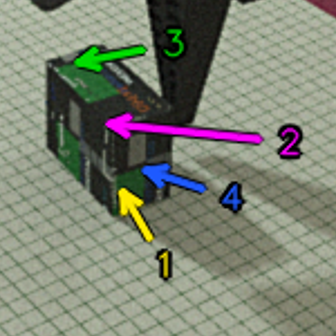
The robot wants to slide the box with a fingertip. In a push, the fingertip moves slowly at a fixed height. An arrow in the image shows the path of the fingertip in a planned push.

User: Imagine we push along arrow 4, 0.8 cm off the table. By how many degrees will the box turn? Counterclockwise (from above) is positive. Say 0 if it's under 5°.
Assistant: -18
